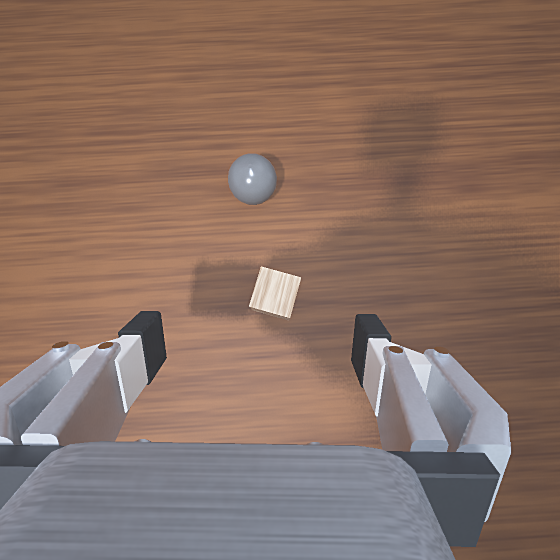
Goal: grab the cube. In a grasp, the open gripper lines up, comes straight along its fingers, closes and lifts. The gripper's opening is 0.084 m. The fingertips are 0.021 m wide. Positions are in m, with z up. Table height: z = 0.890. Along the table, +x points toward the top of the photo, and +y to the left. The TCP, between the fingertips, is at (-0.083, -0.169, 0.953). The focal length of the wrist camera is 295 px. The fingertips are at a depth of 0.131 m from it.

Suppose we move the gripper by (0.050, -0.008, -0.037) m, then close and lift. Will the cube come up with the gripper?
No

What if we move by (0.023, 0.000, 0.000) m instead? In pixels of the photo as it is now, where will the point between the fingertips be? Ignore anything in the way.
(259, 285)

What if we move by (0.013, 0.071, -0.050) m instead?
(150, 315)

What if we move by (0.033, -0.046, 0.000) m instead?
(358, 263)
